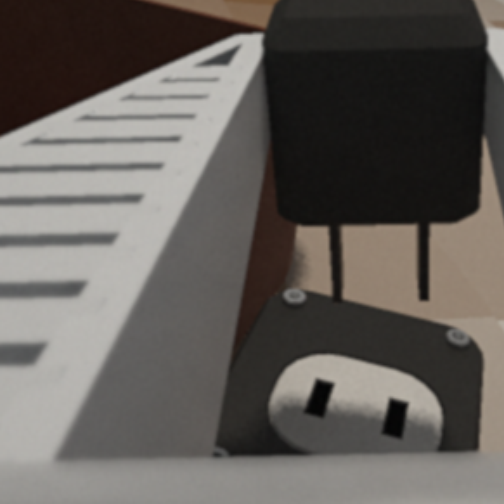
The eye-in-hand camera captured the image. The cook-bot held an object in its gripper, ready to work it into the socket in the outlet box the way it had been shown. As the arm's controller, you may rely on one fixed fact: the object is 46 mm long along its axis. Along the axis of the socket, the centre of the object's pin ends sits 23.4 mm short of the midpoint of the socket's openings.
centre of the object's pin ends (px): (380, 289)
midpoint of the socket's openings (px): (357, 407)
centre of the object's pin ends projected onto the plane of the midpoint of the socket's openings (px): (357, 411)
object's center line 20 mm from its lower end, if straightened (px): (402, 171)

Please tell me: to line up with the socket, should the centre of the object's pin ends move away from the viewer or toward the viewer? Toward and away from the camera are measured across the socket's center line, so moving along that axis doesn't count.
away

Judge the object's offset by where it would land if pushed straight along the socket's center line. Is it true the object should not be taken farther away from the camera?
No

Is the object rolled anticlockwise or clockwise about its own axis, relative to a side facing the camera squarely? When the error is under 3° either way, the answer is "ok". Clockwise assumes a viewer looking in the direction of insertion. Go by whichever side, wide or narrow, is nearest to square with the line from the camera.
ok

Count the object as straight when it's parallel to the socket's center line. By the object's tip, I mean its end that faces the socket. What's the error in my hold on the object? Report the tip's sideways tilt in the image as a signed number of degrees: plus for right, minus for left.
9°

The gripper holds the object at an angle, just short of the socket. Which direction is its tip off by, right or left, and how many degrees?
Right, 9 degrees

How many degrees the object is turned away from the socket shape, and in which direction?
11° counterclockwise

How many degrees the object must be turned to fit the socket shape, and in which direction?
11° clockwise

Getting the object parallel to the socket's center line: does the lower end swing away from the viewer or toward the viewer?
toward

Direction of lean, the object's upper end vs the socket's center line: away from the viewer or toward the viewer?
toward
